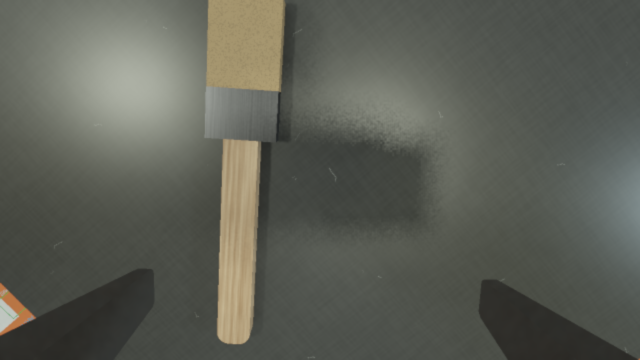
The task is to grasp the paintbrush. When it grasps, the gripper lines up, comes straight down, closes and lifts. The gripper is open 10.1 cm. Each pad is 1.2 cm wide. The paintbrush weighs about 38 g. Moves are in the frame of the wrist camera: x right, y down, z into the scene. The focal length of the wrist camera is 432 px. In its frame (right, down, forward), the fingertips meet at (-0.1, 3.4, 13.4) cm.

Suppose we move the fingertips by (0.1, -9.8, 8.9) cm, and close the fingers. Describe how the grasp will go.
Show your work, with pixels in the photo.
Open fingertips: (221, 54) and (417, 60)
Their height above the table: 0.5 cm
Way in: a finger hits the paintbrush at (218, 63).
Answer: A finger hits the paintbrush on the way in.

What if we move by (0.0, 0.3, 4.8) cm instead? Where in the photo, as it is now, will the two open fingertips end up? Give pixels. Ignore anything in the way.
(197, 265) and (437, 272)

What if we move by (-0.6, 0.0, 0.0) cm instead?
(133, 285) and (459, 296)

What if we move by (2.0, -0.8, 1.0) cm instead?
(226, 254) and (529, 263)

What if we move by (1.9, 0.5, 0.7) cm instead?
(220, 296) and (530, 306)
